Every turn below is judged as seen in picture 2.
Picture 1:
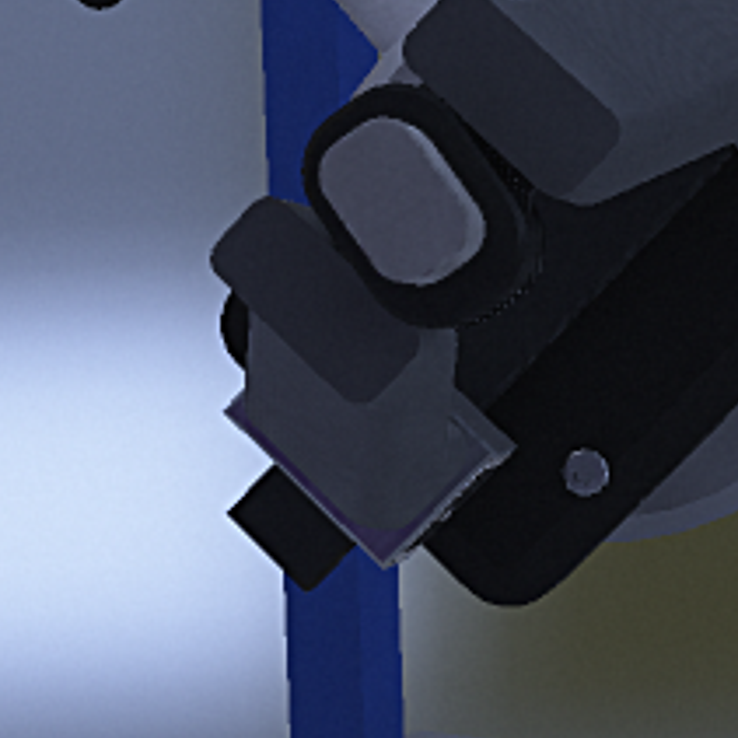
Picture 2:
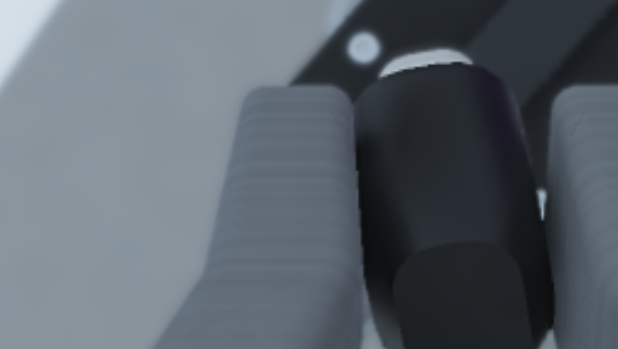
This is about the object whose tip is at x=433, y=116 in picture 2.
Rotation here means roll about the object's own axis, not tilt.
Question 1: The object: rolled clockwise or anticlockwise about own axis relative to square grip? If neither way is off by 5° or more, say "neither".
anticlockwise
